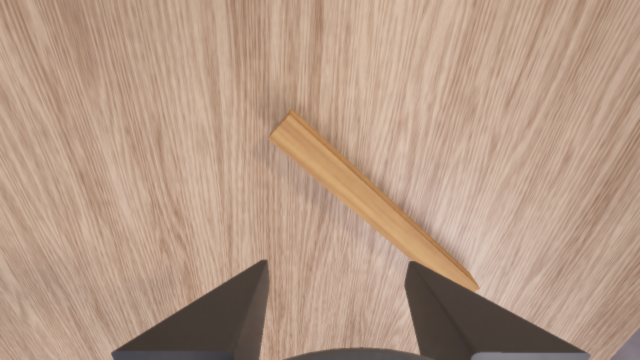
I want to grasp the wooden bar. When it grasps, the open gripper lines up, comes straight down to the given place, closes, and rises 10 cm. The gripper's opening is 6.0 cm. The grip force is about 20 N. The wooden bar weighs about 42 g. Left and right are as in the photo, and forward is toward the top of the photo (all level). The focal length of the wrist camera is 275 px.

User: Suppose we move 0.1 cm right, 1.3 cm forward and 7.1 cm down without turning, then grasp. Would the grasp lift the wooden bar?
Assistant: No.
